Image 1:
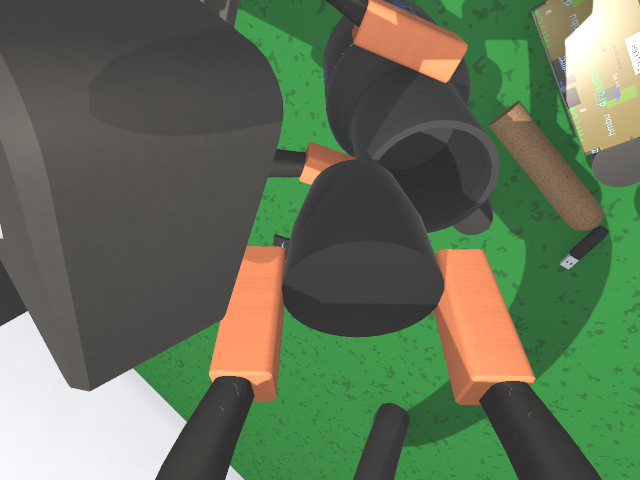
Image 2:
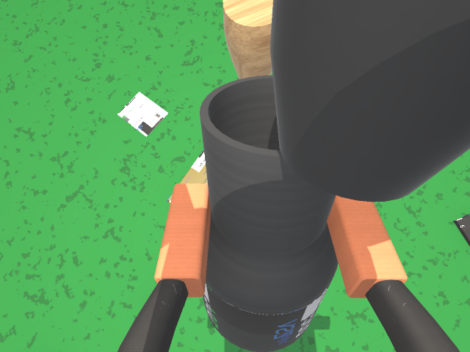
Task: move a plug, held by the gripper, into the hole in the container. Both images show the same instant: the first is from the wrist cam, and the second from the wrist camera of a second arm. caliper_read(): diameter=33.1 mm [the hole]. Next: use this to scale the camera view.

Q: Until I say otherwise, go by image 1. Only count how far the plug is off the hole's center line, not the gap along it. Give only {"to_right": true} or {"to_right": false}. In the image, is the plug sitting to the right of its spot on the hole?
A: {"to_right": false}
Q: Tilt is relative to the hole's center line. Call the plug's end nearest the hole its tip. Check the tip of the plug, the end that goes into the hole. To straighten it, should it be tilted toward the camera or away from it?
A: Away from it
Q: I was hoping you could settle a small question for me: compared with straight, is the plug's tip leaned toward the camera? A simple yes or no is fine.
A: Yes
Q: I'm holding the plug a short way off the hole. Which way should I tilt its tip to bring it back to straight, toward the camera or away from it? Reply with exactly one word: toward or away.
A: away
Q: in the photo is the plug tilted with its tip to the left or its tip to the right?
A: right
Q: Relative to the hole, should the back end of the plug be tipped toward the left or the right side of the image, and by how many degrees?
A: Toward the right side, 2 degrees
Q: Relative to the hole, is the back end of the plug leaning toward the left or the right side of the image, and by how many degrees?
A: Toward the left side, 2 degrees
